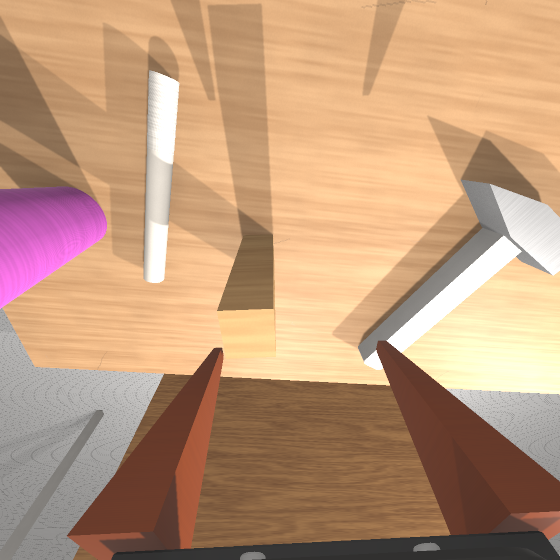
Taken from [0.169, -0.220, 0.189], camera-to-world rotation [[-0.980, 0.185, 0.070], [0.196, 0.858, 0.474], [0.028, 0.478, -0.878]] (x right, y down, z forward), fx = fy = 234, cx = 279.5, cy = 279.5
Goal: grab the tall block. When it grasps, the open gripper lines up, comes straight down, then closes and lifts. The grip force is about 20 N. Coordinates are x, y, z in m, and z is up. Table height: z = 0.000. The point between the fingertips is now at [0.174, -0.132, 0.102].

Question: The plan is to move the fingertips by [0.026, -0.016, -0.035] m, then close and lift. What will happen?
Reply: It's held firmly, and lifts cleanly.

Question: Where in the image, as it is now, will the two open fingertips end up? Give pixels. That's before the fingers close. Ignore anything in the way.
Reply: [184, 296] and [312, 291]

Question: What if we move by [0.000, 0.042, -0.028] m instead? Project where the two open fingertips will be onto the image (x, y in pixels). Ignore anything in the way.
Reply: [249, 364] and [361, 359]

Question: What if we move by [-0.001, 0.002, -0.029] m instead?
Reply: [233, 319] and [359, 313]

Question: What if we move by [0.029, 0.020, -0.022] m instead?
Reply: [194, 355] and [316, 349]

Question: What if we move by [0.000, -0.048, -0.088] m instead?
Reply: [225, 216] and [330, 212]

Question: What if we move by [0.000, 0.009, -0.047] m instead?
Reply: [239, 311] and [350, 306]

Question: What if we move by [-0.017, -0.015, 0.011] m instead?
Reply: [246, 338] and [428, 331]

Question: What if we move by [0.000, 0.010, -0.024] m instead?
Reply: [235, 333] and [361, 328]

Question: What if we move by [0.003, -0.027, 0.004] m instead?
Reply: [195, 315] and [373, 308]
